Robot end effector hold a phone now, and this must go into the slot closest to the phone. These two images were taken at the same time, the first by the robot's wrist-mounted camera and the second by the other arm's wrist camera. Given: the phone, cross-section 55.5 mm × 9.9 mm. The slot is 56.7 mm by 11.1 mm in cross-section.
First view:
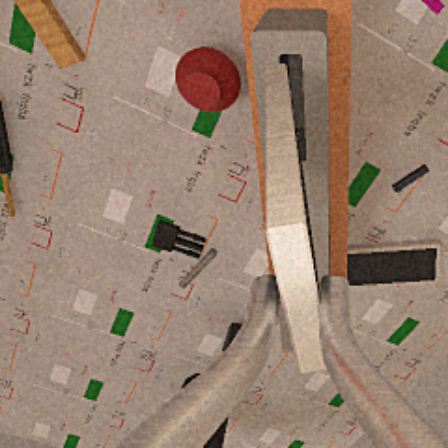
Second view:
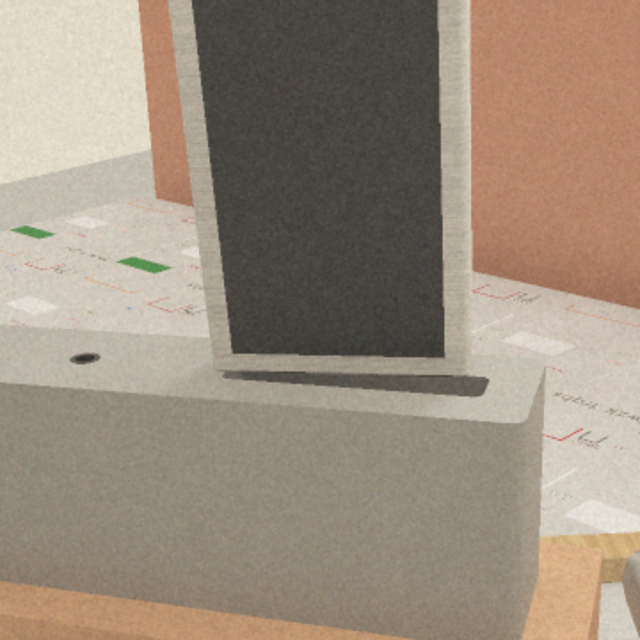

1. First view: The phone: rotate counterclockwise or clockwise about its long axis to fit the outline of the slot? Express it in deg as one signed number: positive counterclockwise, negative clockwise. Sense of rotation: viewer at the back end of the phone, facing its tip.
-5.8
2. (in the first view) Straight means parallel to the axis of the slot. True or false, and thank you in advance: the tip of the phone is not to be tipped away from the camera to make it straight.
True
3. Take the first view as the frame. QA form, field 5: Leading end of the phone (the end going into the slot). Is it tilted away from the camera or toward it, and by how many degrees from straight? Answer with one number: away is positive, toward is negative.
2.1°
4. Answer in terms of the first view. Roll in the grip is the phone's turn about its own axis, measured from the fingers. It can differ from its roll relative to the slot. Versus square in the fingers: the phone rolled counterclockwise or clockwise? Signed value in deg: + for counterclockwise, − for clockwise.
+5.8
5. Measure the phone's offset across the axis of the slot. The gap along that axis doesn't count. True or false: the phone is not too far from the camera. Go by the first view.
False
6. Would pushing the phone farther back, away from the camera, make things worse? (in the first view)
Yes
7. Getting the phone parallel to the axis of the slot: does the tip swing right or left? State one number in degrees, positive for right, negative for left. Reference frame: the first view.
+6.8
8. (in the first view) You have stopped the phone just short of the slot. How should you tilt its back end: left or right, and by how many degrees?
Left, 6.8°
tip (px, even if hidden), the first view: (285,119)
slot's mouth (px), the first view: (293,111)
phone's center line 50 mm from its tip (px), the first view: (289,164)
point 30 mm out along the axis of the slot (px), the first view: (288,136)
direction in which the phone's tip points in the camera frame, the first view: [-0.12, -0.57, 0.81]
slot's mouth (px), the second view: (352,377)
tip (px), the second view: (341,365)
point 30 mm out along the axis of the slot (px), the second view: (348,241)
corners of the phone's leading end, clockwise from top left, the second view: (226,353), (468,359), (465,377), (217,371)
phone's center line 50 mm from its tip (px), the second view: (326,142)
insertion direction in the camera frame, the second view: [0.06, 0.92, 0.39]
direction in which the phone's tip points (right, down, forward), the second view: [0.10, 0.86, 0.50]
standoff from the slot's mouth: 0.9 mm
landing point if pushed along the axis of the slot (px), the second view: (341,369)
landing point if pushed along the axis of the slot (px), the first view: (285,118)
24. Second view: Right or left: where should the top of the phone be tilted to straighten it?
right
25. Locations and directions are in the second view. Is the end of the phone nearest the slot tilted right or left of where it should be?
right
